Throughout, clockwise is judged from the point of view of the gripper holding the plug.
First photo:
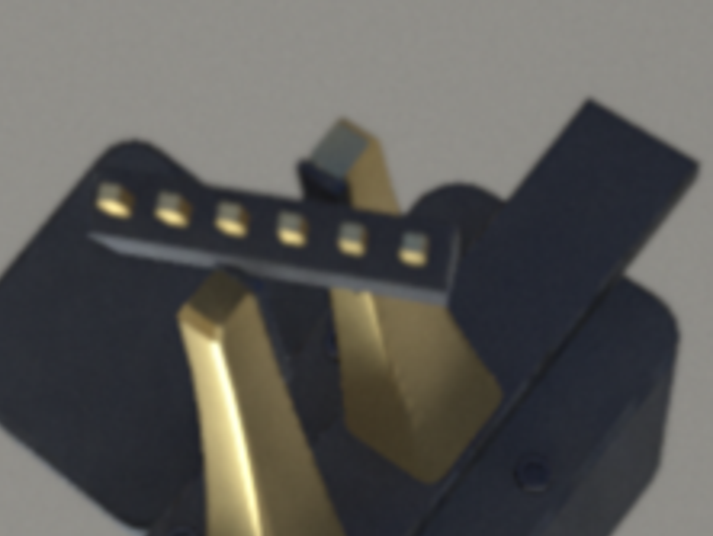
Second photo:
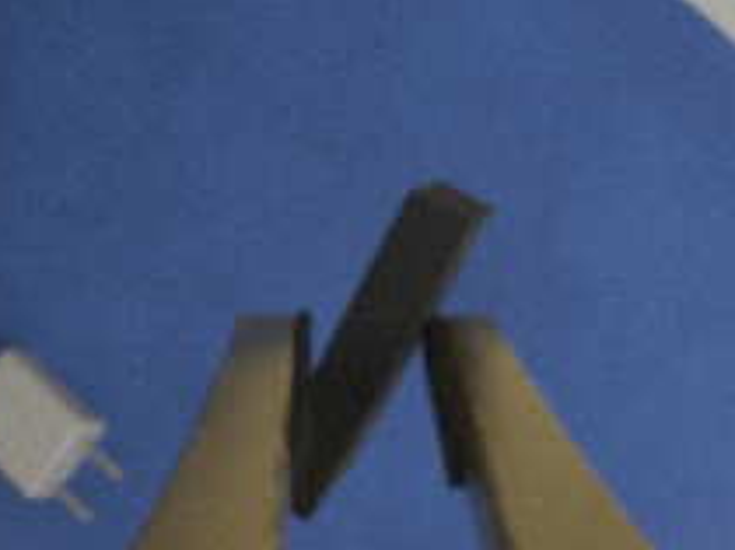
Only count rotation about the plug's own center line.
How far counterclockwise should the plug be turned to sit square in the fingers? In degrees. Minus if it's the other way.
+27.4
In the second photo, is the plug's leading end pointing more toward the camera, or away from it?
away
